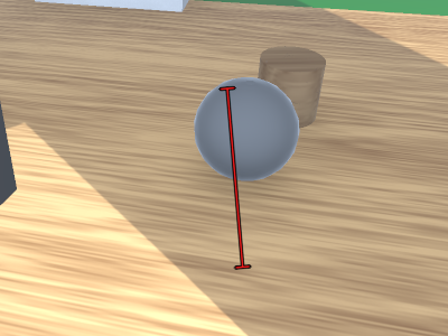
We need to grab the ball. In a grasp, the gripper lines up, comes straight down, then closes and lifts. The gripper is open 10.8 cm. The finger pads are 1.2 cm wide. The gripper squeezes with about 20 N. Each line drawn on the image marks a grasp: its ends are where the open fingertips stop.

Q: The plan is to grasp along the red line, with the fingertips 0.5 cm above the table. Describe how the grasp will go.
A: It's held firmly, and lifts cleanly.
